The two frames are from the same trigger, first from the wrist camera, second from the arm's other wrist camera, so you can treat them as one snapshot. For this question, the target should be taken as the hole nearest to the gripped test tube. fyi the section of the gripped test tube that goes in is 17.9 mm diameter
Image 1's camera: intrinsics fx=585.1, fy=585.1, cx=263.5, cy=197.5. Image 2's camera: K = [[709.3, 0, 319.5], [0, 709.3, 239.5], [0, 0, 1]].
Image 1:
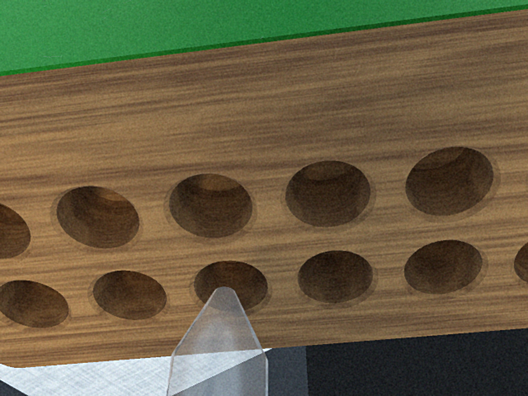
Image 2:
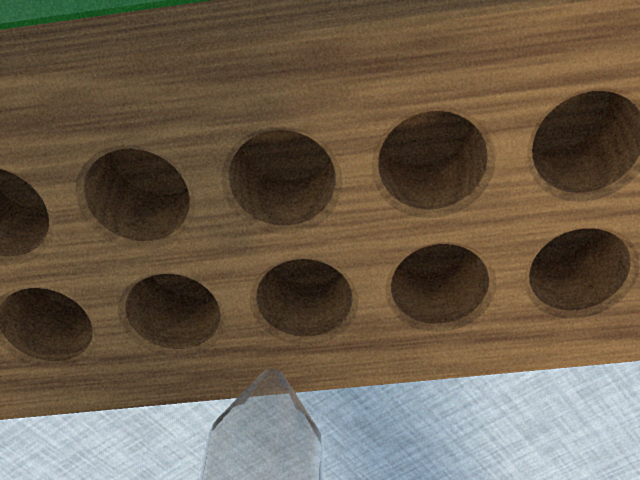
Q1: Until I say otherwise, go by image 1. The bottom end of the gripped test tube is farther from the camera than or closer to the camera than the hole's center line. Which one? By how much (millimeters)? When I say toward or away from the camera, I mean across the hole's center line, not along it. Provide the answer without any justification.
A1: Farther, 1.2 mm
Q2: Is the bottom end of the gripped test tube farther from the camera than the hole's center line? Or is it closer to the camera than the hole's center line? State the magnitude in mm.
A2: Farther, 1.2 mm
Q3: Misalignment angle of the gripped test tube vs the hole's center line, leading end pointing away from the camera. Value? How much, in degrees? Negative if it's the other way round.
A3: -4
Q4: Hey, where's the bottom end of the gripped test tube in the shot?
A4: (224,293)
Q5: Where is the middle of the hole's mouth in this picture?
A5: (210,210)
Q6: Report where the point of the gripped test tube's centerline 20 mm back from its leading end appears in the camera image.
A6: (217,382)
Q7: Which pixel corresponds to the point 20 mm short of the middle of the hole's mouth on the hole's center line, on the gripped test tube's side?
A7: (202,271)
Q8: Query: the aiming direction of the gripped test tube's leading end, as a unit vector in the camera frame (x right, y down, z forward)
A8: [0.01, -0.68, 0.74]
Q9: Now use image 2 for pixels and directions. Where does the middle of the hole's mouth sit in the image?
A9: (304,302)
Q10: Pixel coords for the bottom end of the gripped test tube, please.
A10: (272,379)
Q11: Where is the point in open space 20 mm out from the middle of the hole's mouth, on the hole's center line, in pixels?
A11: (300,369)
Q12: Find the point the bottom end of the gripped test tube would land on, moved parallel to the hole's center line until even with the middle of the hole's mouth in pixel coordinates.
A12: (280,295)
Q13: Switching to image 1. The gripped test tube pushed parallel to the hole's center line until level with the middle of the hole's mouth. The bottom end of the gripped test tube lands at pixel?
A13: (230,216)
